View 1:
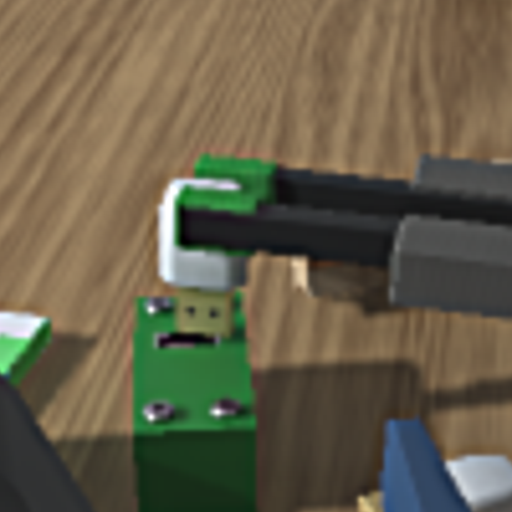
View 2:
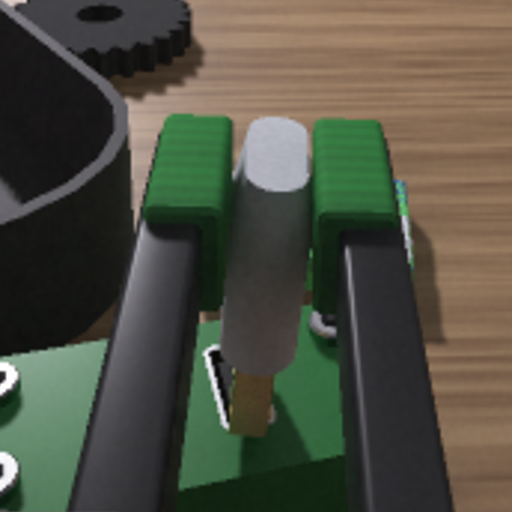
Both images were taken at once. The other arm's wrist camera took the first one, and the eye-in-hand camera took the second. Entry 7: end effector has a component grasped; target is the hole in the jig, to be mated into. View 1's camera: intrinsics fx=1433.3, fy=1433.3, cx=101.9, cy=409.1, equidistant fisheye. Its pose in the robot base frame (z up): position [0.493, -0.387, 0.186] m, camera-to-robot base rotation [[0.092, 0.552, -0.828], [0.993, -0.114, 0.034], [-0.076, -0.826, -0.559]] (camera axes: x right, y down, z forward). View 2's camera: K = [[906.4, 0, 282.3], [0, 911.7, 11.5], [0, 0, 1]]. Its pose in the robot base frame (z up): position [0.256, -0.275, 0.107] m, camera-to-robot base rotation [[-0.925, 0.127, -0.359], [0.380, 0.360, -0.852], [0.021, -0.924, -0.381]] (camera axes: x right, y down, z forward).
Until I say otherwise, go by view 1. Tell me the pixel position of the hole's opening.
(187, 339)
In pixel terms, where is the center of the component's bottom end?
(204, 330)
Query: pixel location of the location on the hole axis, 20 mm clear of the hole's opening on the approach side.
(182, 259)
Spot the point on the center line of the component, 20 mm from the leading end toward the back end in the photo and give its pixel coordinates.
(204, 246)
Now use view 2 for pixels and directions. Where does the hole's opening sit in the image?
(238, 383)
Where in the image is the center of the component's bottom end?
(249, 395)
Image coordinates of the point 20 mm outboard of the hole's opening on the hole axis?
(239, 249)
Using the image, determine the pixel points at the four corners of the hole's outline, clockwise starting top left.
(207, 350), (247, 343), (272, 419), (228, 428)
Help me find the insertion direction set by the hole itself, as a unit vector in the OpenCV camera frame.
[-0.02, 0.92, 0.38]
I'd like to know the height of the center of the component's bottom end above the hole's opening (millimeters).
1.9
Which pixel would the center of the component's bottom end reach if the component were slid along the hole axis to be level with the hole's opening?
(249, 407)
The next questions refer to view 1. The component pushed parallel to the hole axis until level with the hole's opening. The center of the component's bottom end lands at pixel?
(205, 337)
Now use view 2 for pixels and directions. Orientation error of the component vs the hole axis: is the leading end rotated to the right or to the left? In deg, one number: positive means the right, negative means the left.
-5
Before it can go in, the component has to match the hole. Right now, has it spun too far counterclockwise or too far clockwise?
clockwise
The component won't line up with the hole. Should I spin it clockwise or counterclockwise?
Spin it 16° counterclockwise.
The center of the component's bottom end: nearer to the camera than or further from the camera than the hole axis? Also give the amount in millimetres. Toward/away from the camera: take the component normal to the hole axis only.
3.8 mm nearer
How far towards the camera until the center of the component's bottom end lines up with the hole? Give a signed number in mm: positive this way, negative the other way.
-3.8
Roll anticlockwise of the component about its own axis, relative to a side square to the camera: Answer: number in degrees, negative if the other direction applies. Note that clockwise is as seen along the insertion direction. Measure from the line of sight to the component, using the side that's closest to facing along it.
+3
